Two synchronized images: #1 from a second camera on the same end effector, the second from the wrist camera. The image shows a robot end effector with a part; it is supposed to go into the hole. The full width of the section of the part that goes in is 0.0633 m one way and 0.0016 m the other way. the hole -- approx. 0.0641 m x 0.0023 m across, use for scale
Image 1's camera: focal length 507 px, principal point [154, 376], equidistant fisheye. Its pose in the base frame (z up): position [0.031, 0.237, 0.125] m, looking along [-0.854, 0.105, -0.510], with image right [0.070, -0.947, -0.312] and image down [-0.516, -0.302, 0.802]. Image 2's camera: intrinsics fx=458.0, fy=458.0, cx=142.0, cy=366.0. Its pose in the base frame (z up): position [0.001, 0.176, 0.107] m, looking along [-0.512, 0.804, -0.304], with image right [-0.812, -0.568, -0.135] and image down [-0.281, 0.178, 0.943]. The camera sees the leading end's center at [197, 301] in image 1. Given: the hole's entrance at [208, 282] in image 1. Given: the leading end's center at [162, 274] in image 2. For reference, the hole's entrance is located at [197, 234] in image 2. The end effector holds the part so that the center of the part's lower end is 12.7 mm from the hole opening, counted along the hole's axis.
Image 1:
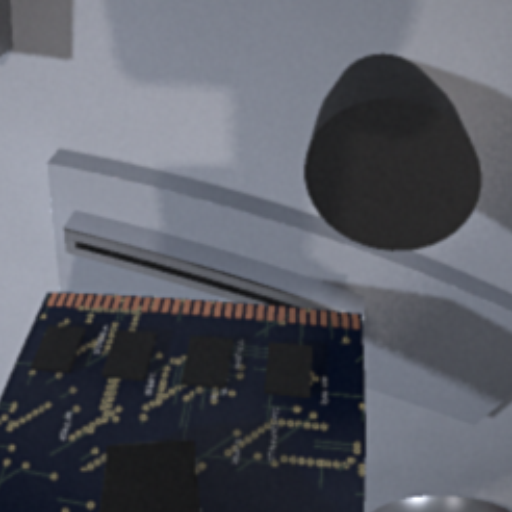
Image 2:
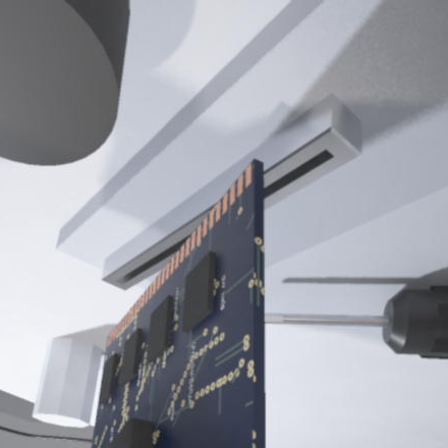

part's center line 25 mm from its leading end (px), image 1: [172, 411]
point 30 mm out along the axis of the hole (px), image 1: [168, 393]
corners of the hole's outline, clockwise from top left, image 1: [76, 241], [345, 322], [341, 328], [76, 248]
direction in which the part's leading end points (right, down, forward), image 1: [0.21, -0.81, 0.54]
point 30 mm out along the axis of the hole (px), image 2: [182, 366]
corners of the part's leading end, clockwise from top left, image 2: [249, 162], [259, 167], [115, 335], [109, 333]
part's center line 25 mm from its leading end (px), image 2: [151, 391]
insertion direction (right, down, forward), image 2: [0.13, -0.94, 0.30]
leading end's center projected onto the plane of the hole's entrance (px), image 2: [170, 220]
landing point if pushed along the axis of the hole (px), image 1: [213, 258]

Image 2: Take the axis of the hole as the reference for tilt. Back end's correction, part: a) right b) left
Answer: b

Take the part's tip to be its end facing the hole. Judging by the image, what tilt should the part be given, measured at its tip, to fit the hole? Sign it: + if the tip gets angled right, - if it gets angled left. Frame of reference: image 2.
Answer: 2.0°

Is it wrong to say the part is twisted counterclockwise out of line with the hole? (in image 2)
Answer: No

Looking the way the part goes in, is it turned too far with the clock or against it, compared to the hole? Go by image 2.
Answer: Against it

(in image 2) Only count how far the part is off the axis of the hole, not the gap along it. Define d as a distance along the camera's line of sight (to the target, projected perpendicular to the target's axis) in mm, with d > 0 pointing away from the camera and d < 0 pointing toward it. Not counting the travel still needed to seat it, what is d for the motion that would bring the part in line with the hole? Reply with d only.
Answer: 4.1

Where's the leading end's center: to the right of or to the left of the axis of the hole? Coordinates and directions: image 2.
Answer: left

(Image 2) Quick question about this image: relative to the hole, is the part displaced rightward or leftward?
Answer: It's displaced leftward.

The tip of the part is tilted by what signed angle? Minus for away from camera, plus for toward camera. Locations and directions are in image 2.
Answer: -5.8°
